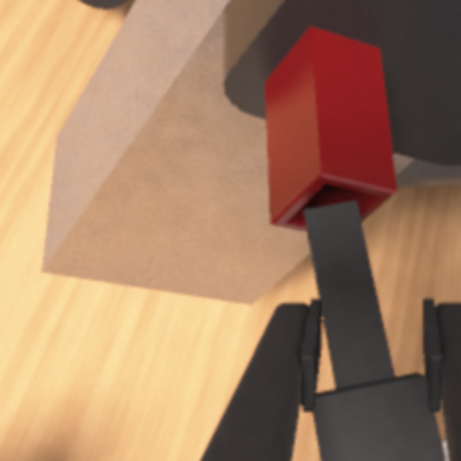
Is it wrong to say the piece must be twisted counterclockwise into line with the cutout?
Yes
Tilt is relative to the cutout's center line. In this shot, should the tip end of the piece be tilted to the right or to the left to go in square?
It should be tilted to the right.
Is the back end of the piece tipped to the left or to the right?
right
